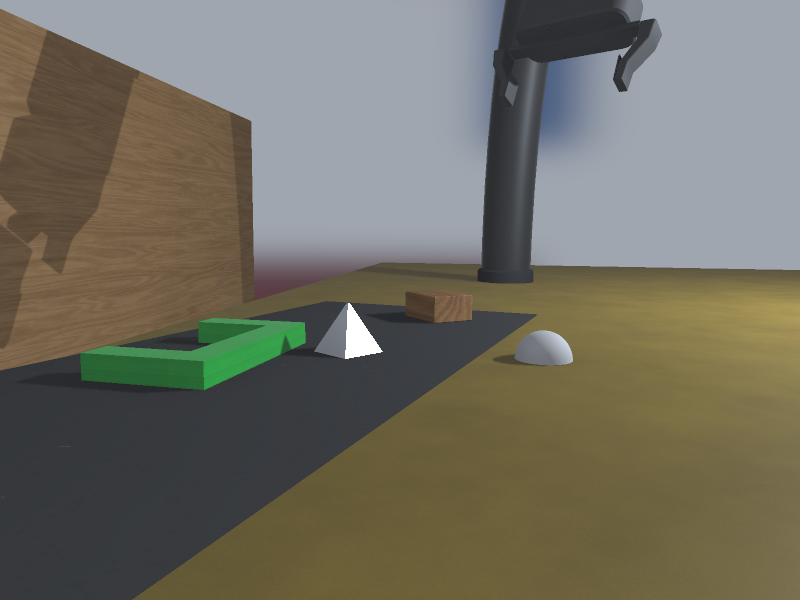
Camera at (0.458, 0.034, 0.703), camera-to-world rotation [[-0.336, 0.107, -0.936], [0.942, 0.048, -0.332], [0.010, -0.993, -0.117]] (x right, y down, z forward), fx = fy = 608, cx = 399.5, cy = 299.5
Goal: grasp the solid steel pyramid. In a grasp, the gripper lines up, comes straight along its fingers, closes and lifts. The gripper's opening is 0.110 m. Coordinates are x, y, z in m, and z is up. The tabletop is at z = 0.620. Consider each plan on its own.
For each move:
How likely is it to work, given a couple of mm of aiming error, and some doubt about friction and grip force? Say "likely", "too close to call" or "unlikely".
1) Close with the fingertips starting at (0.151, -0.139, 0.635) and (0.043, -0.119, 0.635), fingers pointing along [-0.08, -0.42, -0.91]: too close to call
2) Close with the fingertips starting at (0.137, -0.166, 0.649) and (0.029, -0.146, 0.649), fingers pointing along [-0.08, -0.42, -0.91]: unlikely
